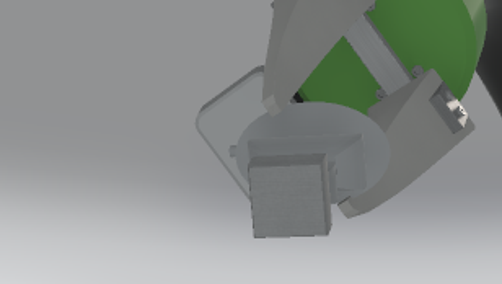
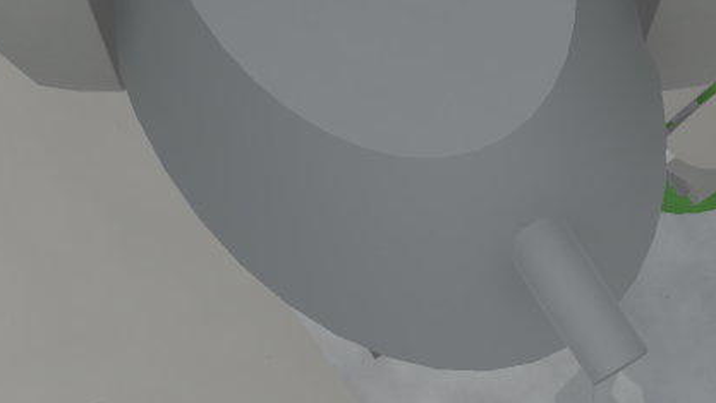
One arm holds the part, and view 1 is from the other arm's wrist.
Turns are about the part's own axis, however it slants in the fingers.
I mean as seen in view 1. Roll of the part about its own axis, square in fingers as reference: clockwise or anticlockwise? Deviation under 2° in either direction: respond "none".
clockwise
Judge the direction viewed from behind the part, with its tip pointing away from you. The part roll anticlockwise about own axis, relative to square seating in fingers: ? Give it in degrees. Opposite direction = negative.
31
